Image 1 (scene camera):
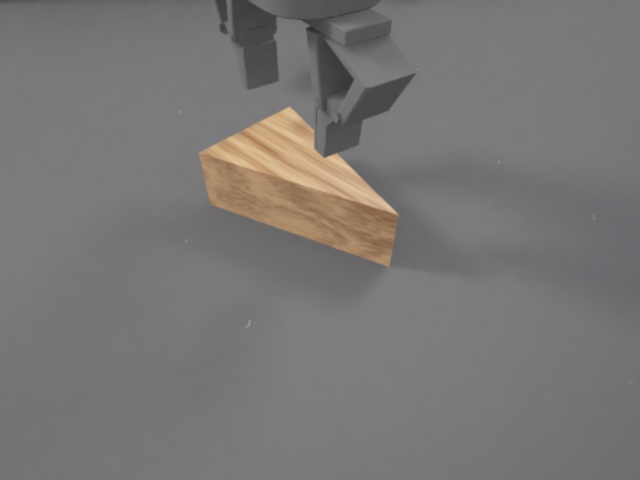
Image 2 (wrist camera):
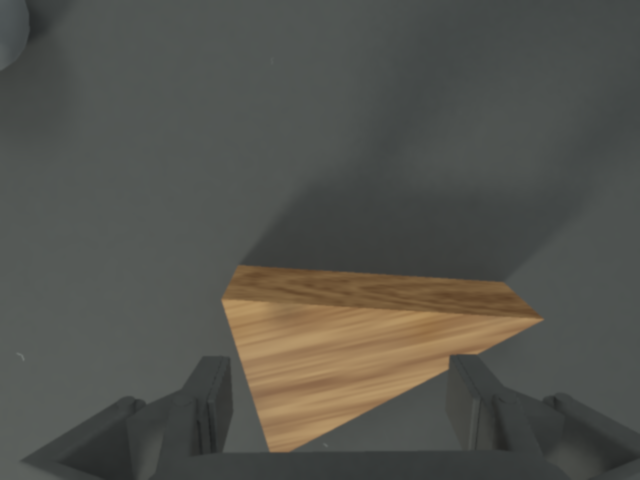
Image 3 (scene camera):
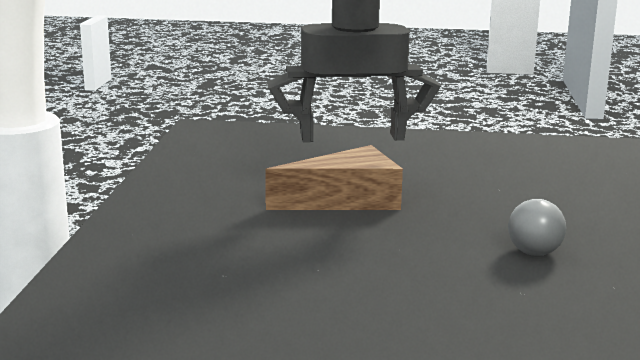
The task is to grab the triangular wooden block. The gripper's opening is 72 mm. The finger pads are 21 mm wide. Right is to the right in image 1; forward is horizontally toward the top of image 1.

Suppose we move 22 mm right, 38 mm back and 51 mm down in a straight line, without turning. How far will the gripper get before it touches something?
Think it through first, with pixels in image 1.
Path of the gripper's tip: (294, 112) to (332, 226)
Height above the table: 62 mm to 12 mm
After 31 mm, a finger hits the triangular wooden block at (368, 195).
Answer: About 31 mm
